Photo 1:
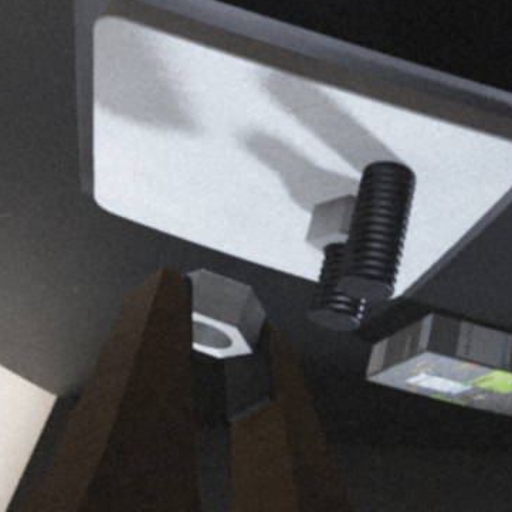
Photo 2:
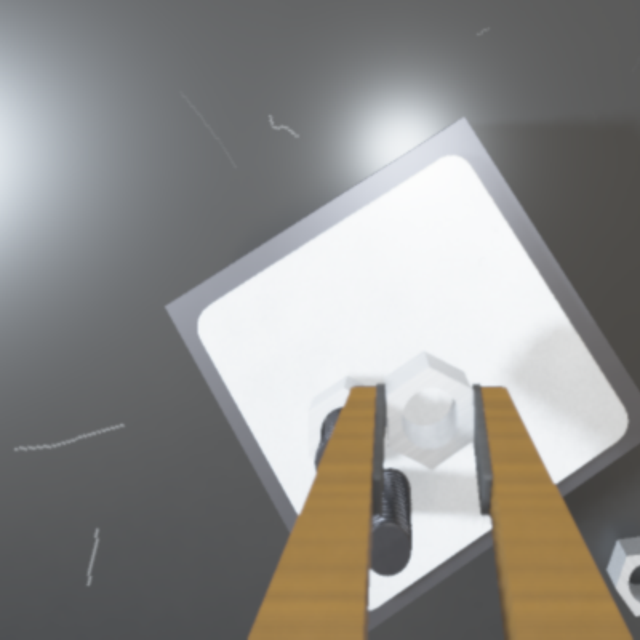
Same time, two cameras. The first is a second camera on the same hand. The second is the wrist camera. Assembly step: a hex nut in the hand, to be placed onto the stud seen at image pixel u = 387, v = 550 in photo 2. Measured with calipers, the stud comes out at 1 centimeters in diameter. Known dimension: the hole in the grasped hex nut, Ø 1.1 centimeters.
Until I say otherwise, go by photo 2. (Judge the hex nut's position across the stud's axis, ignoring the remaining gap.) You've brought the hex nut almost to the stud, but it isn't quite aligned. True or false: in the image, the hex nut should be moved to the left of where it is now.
True

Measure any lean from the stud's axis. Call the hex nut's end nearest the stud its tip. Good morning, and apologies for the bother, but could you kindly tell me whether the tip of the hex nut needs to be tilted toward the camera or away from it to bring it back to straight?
Away

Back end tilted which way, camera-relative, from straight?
Away from the camera.

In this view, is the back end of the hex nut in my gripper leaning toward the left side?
No

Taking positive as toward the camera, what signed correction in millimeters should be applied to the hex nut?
-28.4 mm

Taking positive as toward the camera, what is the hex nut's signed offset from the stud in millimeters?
+28.4 mm

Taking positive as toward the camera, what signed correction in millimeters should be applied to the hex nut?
-28.4 mm
